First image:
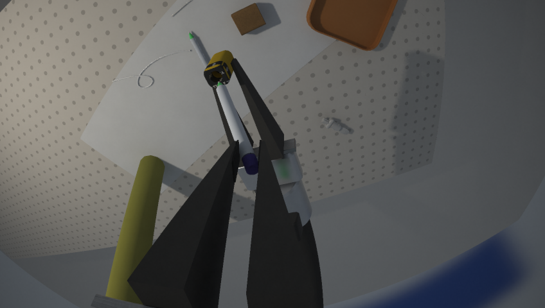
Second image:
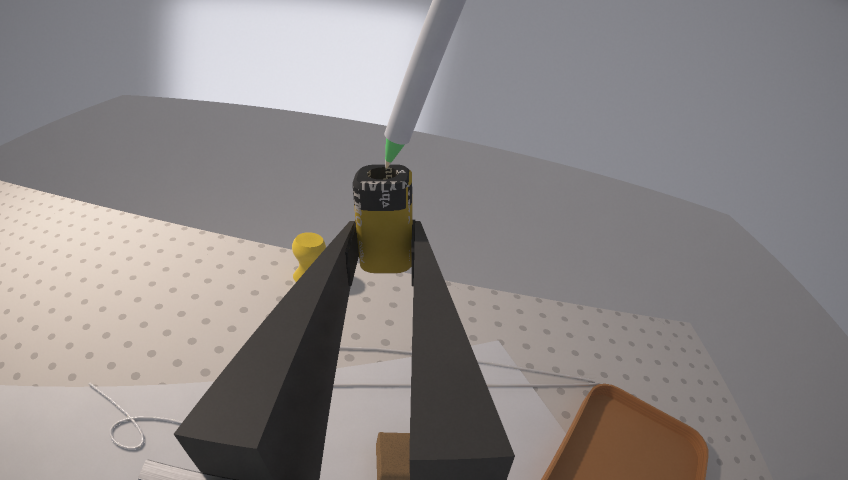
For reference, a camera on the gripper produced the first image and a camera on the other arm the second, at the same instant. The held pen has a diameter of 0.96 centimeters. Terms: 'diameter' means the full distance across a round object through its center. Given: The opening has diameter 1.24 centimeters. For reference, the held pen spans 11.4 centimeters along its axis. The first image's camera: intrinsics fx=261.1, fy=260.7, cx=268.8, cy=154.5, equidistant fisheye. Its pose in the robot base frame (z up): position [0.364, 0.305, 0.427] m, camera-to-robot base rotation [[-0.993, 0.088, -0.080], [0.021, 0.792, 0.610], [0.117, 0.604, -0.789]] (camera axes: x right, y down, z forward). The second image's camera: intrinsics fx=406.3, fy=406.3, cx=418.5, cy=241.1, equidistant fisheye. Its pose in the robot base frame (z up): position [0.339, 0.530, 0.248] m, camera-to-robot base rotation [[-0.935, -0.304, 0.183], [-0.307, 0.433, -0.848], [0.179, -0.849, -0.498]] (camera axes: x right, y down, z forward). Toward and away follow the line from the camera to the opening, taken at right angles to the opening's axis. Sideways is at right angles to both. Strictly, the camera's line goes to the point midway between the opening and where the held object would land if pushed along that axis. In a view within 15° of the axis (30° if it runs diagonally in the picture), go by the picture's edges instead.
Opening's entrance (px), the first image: (216, 76)
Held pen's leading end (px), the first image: (218, 81)
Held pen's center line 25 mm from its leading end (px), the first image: (223, 95)
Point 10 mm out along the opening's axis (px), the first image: (213, 81)
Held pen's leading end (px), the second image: (386, 167)
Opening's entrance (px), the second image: (382, 173)
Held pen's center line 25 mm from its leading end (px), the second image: (406, 111)
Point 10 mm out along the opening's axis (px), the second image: (381, 149)
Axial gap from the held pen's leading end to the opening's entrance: 4.1 mm
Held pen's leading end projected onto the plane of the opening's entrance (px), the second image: (386, 177)
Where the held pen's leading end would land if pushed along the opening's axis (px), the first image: (219, 79)

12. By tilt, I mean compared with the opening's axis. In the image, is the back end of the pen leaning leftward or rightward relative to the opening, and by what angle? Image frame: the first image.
Rightward, 21°

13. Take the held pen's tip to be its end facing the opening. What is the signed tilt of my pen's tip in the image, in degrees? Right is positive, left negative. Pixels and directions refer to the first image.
-21°

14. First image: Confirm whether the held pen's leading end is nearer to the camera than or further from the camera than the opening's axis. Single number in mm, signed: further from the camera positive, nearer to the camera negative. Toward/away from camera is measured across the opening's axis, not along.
1.5

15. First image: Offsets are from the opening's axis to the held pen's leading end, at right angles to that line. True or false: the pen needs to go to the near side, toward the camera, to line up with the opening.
True

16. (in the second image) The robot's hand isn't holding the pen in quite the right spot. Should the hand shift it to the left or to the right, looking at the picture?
It should shift it to the left.

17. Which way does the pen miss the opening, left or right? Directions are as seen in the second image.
right
